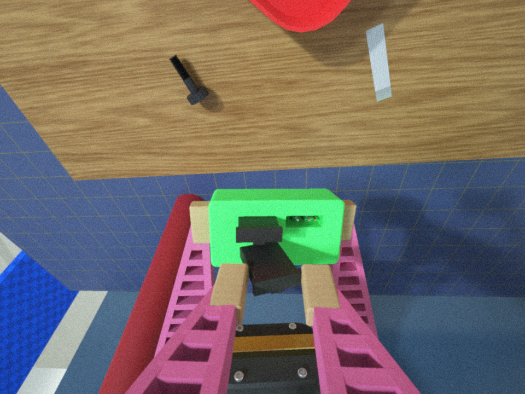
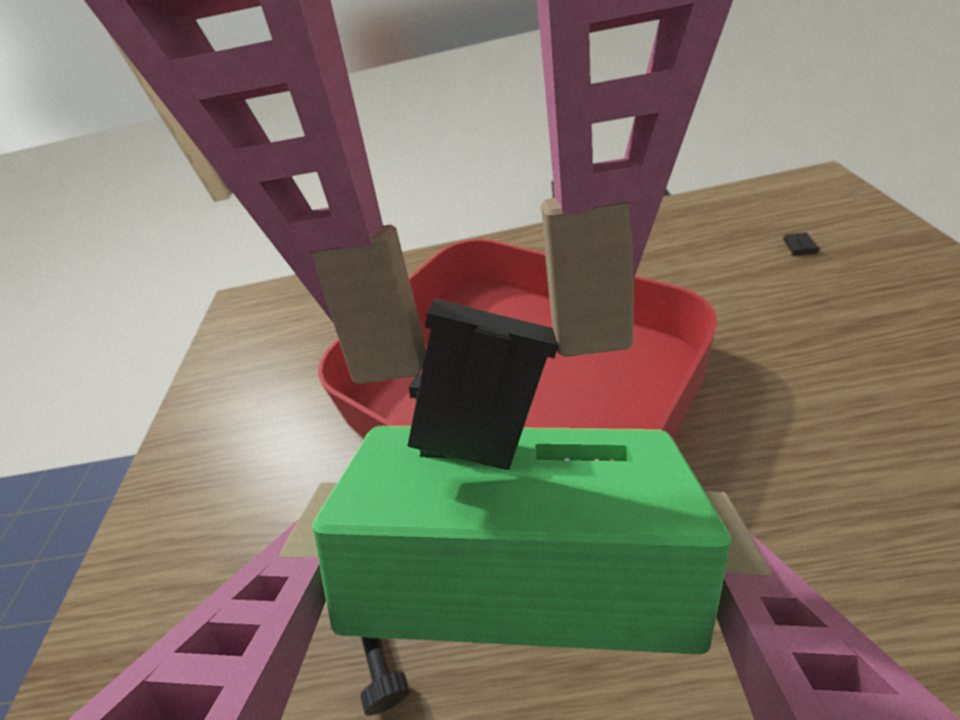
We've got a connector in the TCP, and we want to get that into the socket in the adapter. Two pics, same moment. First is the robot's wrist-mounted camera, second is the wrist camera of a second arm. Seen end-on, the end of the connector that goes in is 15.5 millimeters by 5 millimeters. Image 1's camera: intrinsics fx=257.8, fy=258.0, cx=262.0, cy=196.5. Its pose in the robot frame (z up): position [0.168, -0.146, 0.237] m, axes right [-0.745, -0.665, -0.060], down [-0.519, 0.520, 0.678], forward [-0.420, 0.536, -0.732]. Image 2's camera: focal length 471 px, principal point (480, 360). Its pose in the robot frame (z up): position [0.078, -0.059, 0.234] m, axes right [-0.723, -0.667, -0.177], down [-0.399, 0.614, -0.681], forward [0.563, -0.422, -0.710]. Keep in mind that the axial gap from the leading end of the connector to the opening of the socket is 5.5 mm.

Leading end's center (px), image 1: (258, 248)
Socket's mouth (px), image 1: (304, 221)
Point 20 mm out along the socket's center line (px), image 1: (317, 243)
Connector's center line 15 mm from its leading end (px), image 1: (271, 271)
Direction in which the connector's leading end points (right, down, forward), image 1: [-0.33, -0.37, 0.87]
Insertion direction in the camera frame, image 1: [-0.07, -0.28, 0.96]
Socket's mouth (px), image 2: (582, 452)
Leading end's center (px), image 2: (459, 449)
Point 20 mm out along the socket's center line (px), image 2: (588, 339)
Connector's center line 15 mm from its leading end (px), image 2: (482, 363)
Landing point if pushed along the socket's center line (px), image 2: (461, 480)
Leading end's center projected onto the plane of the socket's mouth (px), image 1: (257, 242)
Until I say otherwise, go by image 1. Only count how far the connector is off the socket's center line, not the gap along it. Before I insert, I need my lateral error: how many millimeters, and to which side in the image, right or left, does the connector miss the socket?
21.4 mm, left
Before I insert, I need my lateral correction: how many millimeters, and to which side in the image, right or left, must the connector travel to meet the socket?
21.4 mm, right
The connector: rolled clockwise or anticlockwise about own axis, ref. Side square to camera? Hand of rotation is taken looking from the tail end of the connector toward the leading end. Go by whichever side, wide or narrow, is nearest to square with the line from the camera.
Clockwise
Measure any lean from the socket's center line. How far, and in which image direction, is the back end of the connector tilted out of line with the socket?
12° to the right
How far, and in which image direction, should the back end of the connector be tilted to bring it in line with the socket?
12° to the left
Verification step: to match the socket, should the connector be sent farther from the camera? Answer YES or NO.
NO
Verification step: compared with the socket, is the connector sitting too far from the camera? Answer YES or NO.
YES
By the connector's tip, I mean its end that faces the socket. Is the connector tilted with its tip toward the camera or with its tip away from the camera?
It's tilted 11° with its tip toward the camera.
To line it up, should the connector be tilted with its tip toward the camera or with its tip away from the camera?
Tilt it 11° with its tip away from the camera.
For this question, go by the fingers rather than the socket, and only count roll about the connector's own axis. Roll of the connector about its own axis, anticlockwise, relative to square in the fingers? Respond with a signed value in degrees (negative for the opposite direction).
-2
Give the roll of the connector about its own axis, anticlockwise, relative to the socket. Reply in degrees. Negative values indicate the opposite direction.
1
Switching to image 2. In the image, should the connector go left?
No
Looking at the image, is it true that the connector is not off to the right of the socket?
Yes
